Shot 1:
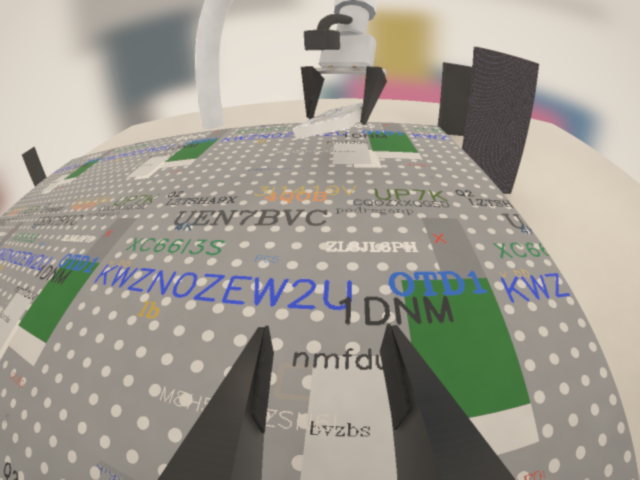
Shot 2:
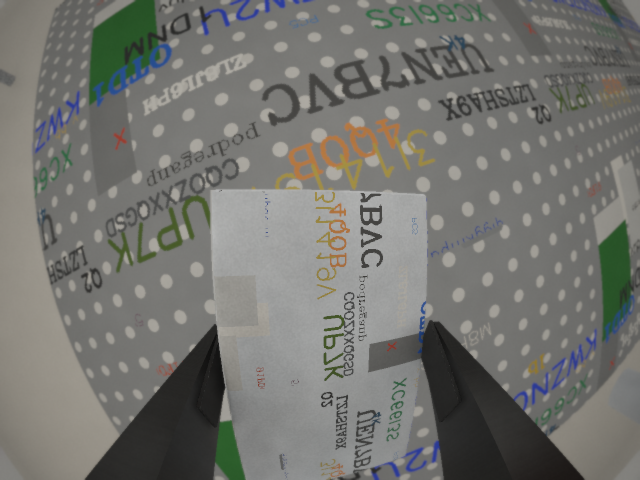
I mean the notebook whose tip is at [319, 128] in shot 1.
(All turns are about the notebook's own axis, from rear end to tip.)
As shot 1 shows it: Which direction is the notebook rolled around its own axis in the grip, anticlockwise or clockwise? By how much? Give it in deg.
Anticlockwise, 16°
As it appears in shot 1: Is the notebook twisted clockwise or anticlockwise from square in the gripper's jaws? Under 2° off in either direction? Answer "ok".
Anticlockwise
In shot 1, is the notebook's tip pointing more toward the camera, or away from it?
Toward
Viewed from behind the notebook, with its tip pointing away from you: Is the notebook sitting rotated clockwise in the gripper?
Yes
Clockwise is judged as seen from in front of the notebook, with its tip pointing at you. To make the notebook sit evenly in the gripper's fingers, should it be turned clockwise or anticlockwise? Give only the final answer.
Clockwise
